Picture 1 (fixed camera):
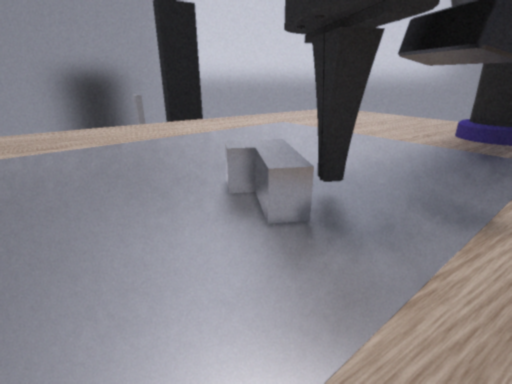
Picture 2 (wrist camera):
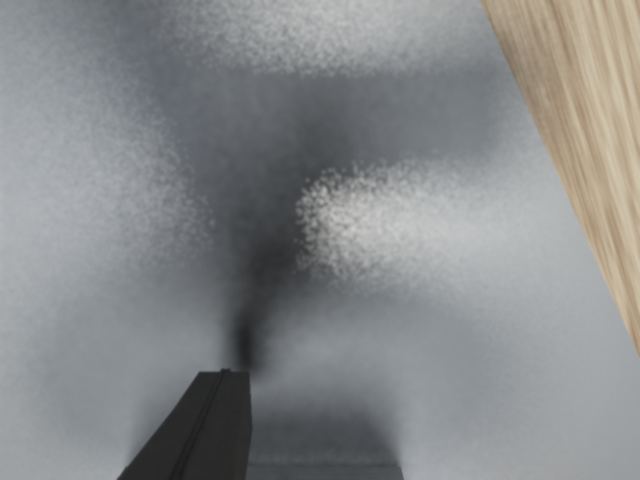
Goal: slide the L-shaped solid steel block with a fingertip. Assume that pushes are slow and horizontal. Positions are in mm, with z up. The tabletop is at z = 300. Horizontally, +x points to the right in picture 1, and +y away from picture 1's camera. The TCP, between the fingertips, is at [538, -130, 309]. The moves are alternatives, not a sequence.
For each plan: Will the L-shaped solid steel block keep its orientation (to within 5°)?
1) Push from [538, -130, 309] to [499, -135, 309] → Yes.
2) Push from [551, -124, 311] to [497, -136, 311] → Yes.
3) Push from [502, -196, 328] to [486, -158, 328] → No.
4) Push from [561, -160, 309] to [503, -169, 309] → No.
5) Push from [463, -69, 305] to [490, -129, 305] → Yes.
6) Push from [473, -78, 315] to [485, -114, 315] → Yes.
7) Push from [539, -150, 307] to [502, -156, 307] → No.
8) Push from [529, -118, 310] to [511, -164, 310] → No.
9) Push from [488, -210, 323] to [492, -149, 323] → Yes.
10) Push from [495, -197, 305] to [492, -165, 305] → Yes.
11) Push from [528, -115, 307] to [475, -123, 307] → No.
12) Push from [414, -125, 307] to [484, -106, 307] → No.
